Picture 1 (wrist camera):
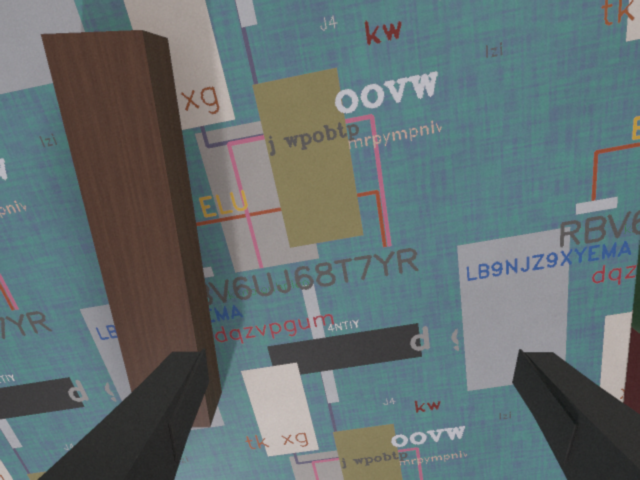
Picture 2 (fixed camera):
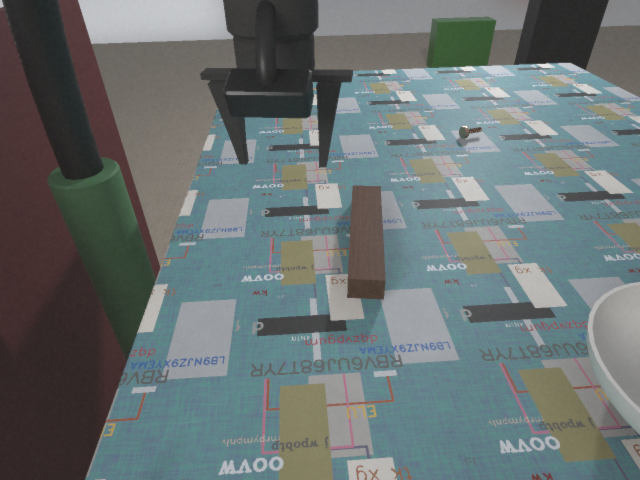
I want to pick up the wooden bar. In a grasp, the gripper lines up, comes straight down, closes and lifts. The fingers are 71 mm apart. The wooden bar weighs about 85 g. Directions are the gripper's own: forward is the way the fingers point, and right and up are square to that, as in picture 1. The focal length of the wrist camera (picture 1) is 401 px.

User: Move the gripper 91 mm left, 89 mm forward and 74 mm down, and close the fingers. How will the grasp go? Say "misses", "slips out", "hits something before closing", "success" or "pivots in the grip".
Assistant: success

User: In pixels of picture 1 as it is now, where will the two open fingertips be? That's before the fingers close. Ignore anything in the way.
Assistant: (91, 371) and (230, 372)

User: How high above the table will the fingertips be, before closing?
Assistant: 8 mm
